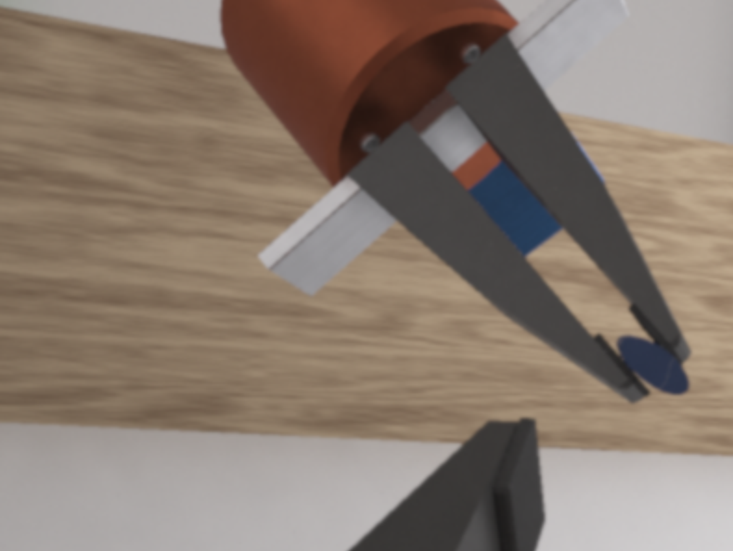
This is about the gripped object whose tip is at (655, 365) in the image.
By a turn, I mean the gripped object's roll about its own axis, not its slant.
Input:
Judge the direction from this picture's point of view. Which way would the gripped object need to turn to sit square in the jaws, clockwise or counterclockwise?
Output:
clockwise
